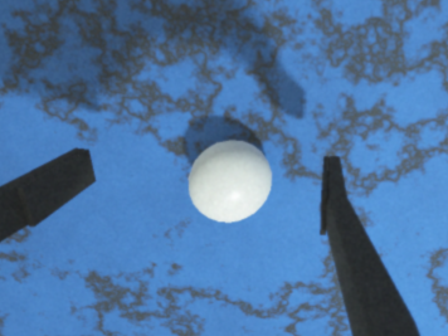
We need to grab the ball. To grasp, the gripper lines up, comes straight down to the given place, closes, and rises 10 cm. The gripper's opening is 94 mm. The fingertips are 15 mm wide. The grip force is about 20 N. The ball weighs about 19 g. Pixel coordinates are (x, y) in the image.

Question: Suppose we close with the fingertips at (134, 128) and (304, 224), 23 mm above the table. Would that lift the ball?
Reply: Yes
